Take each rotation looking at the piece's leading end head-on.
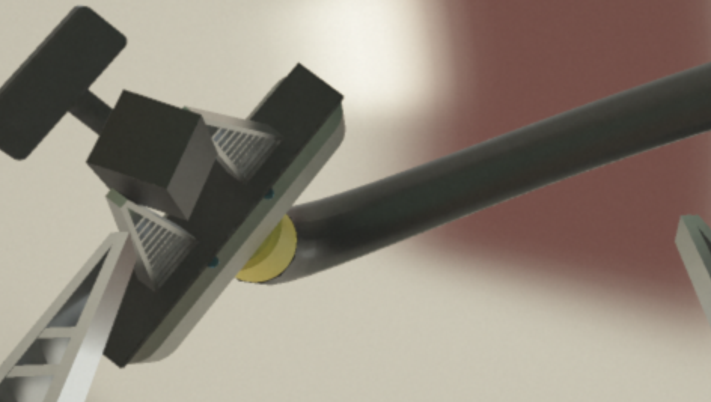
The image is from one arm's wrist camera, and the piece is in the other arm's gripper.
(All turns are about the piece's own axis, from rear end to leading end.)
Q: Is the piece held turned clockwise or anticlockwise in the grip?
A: Anticlockwise
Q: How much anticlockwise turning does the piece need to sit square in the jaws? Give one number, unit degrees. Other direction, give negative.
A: -18.7
